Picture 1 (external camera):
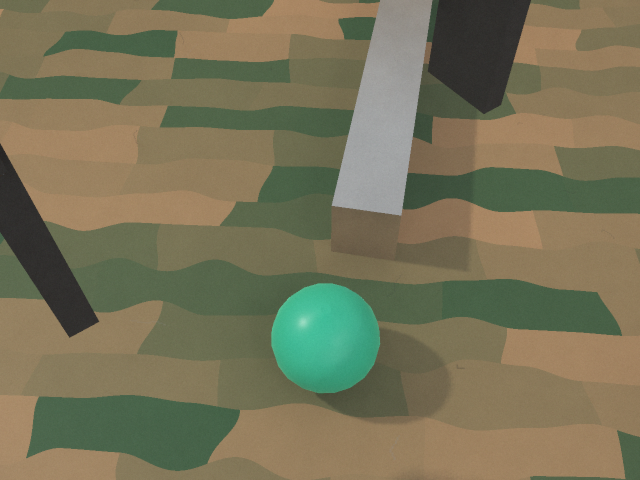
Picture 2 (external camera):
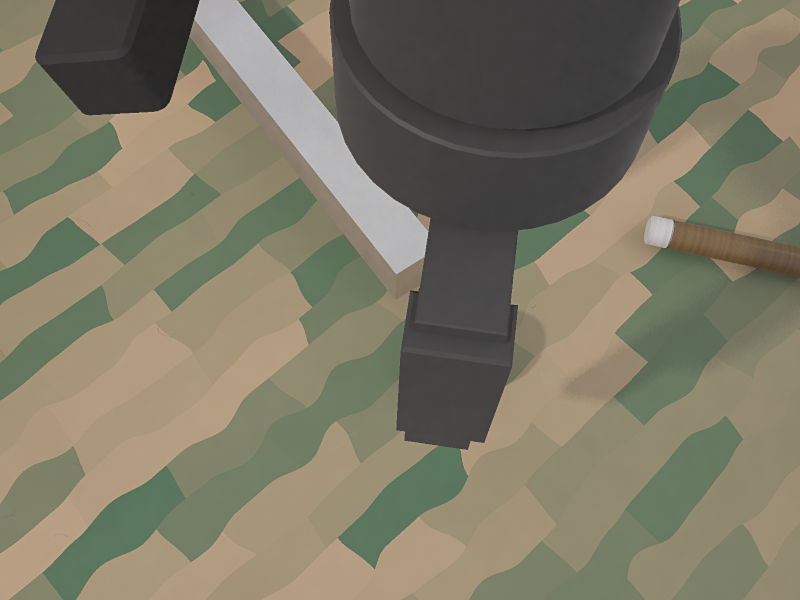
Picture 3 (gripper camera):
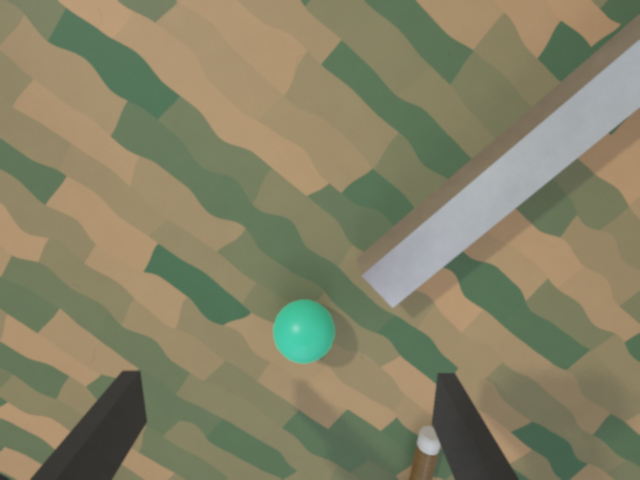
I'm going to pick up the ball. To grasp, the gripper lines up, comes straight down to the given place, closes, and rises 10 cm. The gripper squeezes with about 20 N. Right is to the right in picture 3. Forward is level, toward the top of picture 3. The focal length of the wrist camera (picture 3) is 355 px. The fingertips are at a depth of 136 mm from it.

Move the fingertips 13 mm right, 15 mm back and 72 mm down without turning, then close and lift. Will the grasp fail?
No

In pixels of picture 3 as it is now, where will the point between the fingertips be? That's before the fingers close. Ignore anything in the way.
[321, 332]

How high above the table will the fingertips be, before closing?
13 mm
